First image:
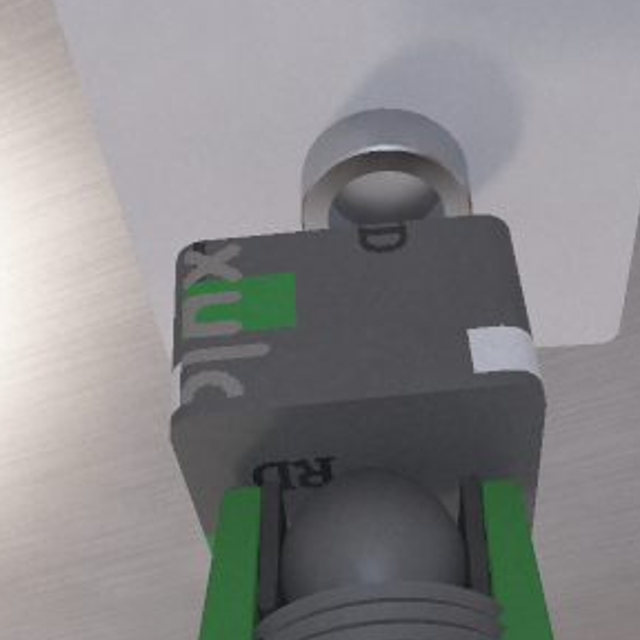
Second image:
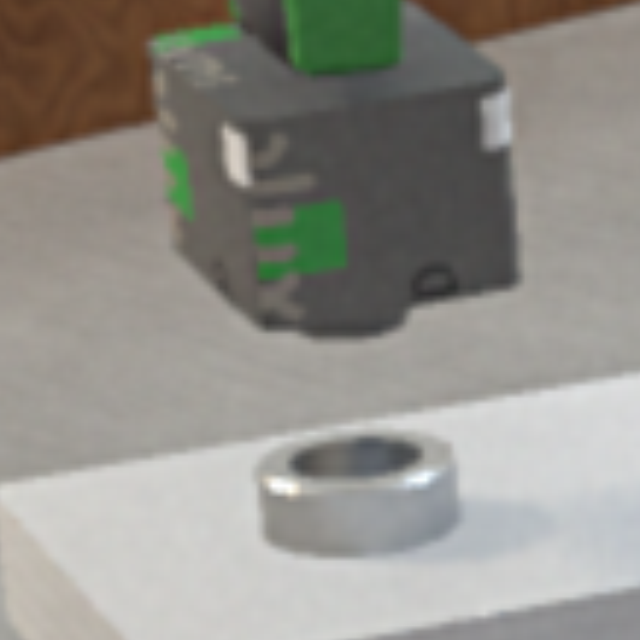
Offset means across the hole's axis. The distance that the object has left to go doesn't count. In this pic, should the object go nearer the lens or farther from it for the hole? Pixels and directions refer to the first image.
Farther
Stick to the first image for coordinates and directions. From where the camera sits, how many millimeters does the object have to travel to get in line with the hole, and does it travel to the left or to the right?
5.4 mm, to the right
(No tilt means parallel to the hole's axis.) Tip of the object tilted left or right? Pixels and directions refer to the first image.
Left
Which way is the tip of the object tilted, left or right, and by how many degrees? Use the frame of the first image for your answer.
Left, 3 degrees
